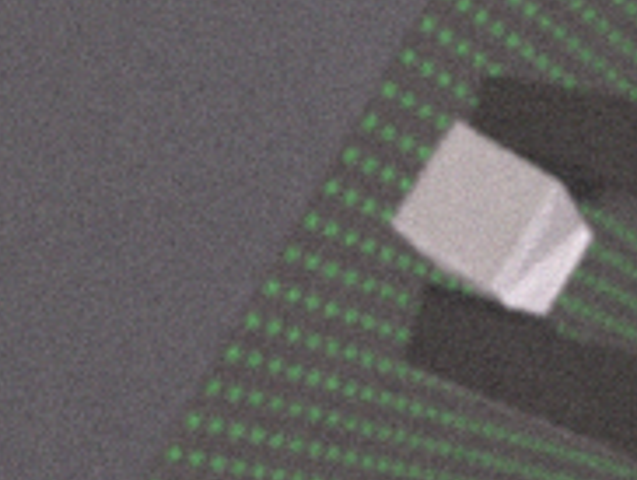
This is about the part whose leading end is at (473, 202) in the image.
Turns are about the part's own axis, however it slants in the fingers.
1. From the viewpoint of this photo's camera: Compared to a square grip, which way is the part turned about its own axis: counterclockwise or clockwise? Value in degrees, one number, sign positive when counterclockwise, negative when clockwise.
-16.8
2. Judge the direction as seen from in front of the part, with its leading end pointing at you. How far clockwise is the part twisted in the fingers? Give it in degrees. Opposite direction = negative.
16.8
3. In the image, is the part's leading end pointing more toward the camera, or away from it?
toward
